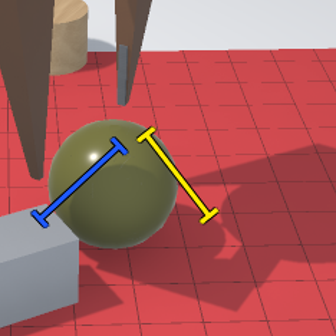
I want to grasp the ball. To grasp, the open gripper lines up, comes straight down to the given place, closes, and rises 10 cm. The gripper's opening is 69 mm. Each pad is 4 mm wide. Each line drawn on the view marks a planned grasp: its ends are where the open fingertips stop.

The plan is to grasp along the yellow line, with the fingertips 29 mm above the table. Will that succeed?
No
